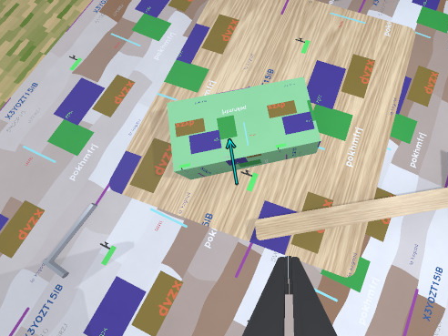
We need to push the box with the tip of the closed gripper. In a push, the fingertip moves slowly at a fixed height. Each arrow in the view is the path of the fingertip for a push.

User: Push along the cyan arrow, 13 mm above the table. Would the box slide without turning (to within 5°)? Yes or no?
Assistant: No
